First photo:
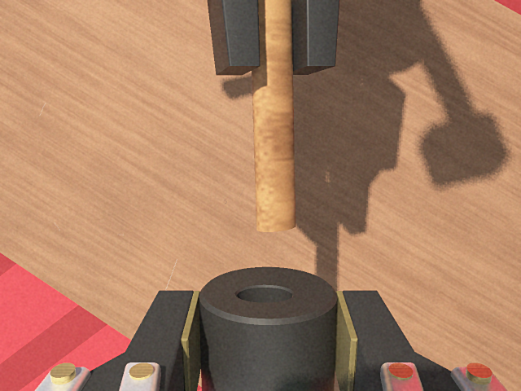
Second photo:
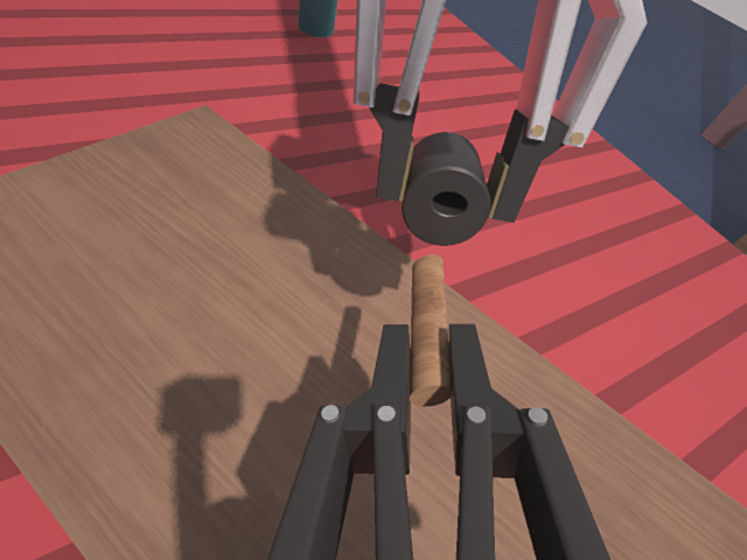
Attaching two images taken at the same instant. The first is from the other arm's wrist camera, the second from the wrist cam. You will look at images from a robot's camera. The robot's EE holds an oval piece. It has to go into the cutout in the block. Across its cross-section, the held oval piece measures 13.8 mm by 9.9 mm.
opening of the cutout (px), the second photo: (449, 204)
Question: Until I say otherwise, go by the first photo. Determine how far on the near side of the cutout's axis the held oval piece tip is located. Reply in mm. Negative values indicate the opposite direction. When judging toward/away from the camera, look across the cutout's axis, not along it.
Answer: -24
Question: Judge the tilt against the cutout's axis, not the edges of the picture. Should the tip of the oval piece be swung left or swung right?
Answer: It should be swung left.
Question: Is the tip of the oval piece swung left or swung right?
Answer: It's swung right.
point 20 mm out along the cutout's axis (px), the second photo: (451, 228)
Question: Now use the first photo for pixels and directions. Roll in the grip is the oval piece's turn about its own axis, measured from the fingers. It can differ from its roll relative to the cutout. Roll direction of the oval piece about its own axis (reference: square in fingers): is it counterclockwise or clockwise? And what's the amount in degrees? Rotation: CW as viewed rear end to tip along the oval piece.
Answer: 28° counterclockwise
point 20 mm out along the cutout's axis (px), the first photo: (264, 219)
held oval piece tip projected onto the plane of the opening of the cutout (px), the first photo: (276, 262)
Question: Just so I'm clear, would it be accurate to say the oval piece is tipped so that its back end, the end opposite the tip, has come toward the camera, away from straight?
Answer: No
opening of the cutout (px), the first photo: (264, 293)
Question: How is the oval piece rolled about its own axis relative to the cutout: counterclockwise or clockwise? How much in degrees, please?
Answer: 42° counterclockwise
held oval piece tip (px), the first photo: (276, 227)
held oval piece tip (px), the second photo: (427, 265)
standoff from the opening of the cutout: 11 mm
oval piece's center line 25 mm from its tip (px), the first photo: (274, 145)
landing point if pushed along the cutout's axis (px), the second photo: (427, 251)
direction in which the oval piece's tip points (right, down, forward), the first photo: [0.03, 0.99, 0.14]
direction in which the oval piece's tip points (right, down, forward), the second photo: [0.08, -0.64, 0.77]
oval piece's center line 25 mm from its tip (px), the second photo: (428, 305)
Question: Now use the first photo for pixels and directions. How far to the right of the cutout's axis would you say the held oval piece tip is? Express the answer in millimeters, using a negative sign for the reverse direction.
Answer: +3
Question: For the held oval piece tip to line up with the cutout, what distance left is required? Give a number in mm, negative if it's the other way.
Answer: +3
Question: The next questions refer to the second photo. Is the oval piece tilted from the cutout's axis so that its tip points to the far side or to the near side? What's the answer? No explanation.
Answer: near side
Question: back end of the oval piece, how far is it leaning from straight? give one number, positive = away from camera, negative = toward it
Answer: +4°
